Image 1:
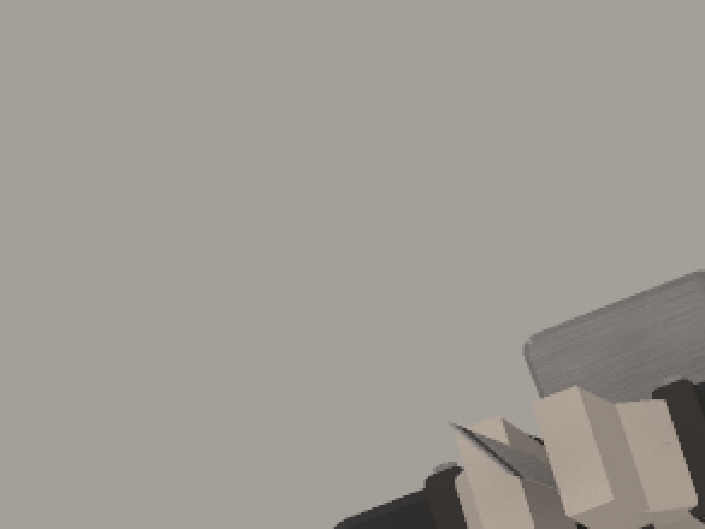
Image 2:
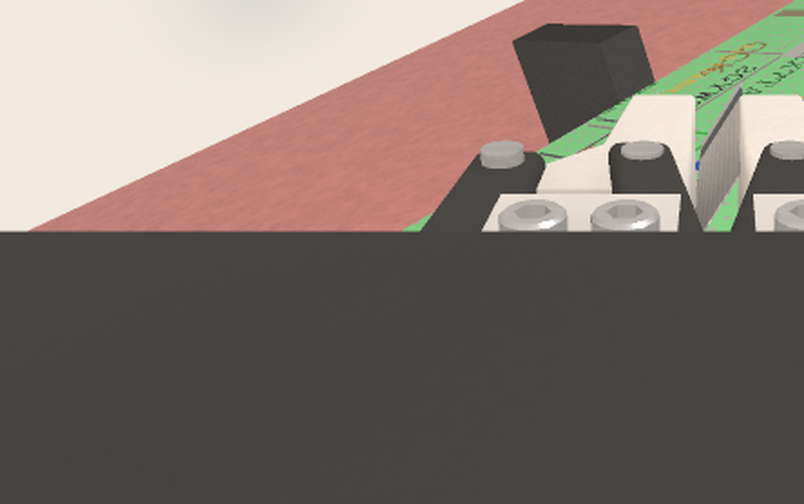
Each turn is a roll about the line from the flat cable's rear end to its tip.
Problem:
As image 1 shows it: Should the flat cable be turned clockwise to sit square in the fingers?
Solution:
Yes
